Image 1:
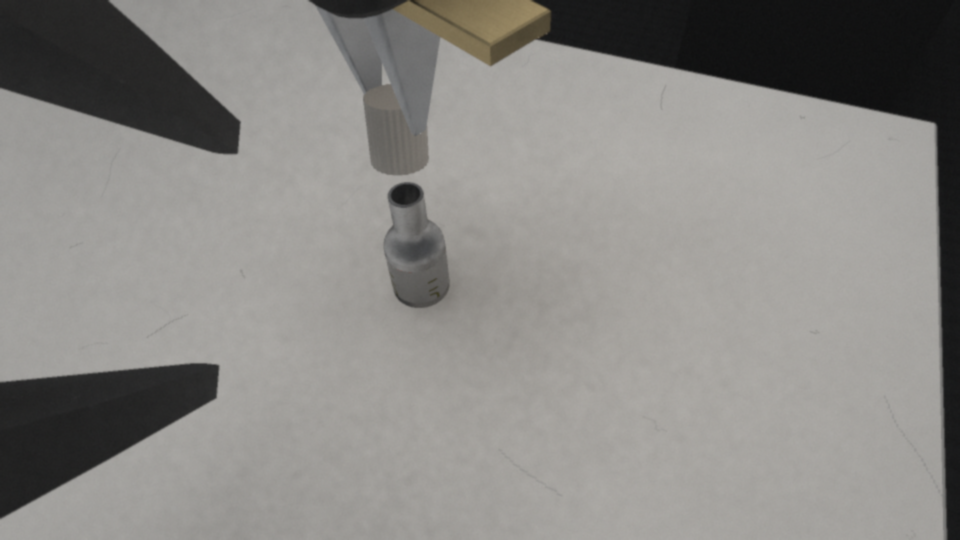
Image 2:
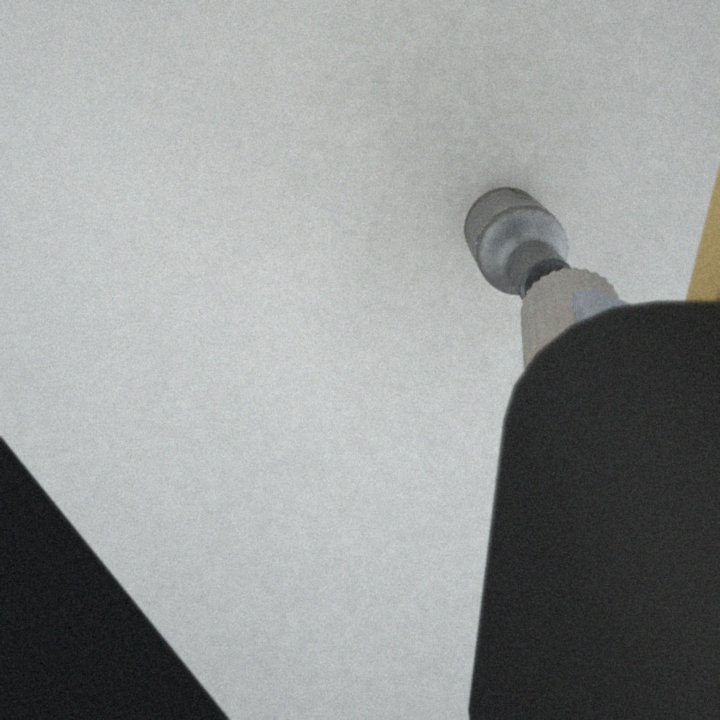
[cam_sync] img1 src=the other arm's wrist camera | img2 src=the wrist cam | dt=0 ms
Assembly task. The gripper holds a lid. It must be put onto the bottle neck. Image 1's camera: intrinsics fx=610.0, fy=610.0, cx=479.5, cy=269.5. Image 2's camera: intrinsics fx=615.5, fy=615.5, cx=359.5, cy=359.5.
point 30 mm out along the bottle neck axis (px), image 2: [585, 335]
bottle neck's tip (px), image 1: [405, 194]
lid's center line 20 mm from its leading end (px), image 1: [395, 108]
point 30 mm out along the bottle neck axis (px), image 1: [394, 132]

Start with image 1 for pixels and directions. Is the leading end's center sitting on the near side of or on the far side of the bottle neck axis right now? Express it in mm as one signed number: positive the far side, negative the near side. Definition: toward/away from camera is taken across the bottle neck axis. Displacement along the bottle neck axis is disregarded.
-0.5
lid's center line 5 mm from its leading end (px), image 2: [571, 322]
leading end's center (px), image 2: [569, 310]

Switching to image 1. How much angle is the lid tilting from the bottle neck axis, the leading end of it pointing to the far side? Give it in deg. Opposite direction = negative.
-11.1

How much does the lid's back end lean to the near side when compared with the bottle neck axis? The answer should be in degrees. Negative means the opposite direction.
-11.1
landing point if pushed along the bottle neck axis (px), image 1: [406, 195]

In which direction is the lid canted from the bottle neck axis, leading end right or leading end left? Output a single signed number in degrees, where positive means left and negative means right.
+4.4
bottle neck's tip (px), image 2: [547, 286]
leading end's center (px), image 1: [399, 160]
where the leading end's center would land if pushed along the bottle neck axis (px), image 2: [548, 284]
